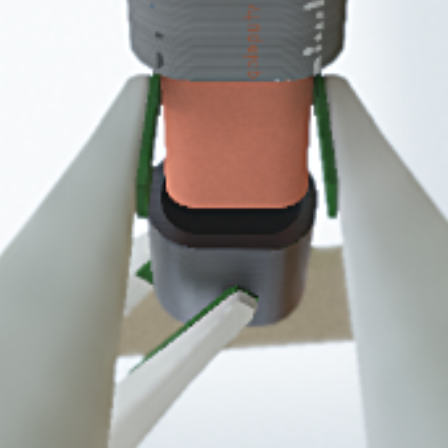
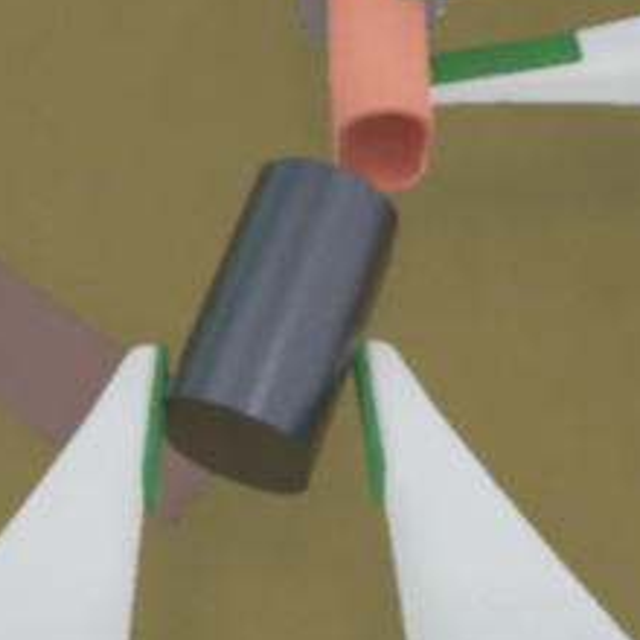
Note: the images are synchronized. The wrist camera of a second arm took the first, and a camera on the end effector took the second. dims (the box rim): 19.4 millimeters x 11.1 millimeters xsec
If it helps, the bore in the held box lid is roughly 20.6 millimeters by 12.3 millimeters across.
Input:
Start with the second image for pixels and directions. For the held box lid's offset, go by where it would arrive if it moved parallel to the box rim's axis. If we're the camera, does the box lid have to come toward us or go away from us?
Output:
away from us
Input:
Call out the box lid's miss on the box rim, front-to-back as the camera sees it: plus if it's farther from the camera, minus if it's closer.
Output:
-1.4 mm
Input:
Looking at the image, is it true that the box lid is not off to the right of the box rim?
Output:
Yes
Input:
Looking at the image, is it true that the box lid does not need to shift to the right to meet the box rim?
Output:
No
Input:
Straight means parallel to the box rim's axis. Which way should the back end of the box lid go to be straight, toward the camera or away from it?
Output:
Away from the camera, by 3°.
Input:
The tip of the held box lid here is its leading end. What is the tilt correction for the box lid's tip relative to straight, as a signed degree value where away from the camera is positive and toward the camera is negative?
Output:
-3°
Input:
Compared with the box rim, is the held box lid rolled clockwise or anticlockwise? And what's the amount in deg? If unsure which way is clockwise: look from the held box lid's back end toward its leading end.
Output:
0°
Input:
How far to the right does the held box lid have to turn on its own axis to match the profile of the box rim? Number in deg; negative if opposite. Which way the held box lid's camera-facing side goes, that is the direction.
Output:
0
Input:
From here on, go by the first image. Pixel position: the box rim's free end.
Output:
(237, 180)
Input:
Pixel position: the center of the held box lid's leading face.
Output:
(231, 196)
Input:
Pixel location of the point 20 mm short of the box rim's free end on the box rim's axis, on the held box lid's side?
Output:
(237, 283)
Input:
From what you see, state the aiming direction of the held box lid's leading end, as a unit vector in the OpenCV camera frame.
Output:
[0.01, -0.53, -0.85]
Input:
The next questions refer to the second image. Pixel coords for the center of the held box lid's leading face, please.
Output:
(326, 219)
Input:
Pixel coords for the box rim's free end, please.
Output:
(382, 152)
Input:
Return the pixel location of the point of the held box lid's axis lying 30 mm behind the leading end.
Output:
(236, 446)
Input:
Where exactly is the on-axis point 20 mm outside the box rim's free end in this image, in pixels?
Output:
(391, 303)
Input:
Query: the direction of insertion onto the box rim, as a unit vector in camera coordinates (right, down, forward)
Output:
[-0.02, -0.93, 0.36]
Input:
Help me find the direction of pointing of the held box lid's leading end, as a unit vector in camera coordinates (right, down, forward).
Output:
[0.35, -0.87, 0.35]
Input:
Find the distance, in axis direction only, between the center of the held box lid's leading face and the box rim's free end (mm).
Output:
9.3 mm
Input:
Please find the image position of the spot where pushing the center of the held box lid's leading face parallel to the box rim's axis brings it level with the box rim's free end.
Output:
(323, 150)
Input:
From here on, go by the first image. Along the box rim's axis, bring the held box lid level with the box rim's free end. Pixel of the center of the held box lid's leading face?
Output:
(231, 146)
